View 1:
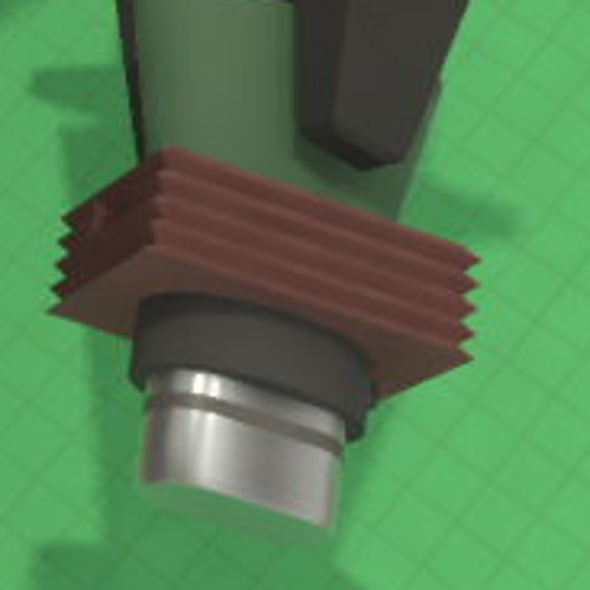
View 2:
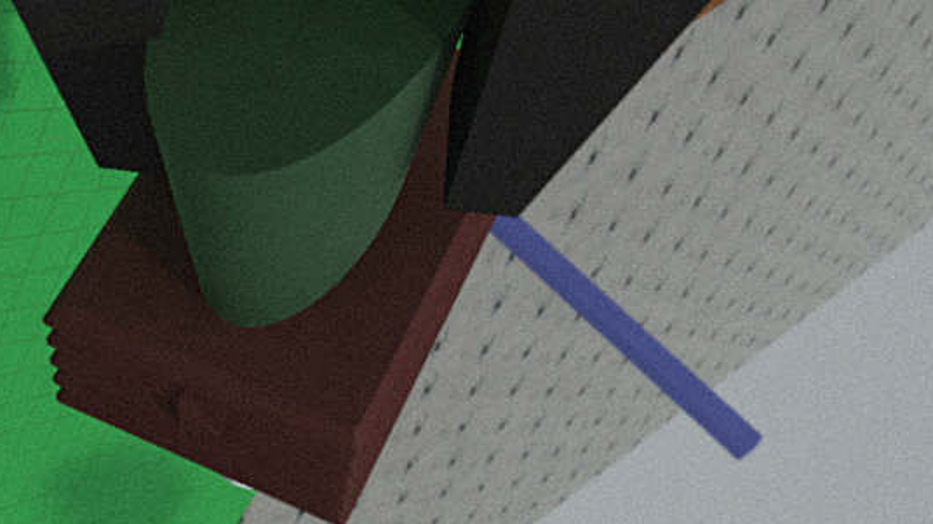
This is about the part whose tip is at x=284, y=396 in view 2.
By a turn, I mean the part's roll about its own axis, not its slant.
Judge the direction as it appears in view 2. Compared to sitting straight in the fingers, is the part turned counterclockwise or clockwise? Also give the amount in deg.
Clockwise, 19°
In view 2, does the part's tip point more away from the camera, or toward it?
Away
